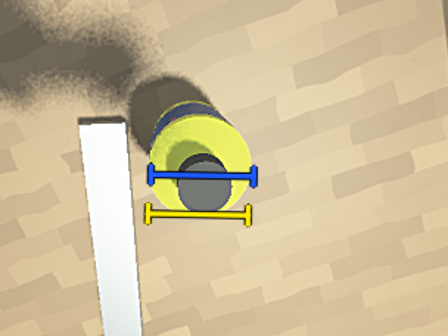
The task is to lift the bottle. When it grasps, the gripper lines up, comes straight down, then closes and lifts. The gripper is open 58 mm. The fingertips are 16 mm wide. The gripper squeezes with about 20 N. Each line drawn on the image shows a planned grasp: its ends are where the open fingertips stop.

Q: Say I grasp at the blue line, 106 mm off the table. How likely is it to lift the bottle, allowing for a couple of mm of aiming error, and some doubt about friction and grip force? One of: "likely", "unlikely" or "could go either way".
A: likely
